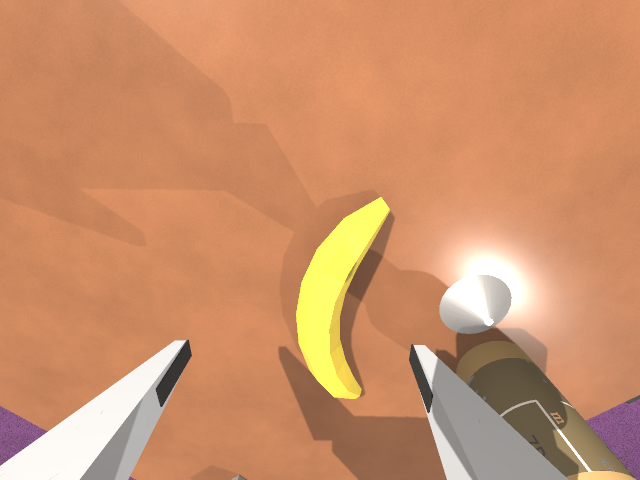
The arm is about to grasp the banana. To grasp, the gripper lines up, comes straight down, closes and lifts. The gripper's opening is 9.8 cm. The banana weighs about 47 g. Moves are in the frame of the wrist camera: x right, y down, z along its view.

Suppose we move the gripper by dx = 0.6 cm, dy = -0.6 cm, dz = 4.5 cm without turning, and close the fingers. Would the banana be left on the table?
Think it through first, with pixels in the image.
Open fingertips: (234, 309) and (396, 312)
Their height above the table: 0.8 cm
Way in: clear.
The fingers overlap it by 1.5 cm from their tips.
Width at the pads: 2.6 cm
Once gripped, the pads press on it about 5° from head-on.
Weight: about 47 g
Center of mass: (330, 315), 0.8 cm horizontally from the middle of where it's gripped
The pads can hold that.
Answer: No
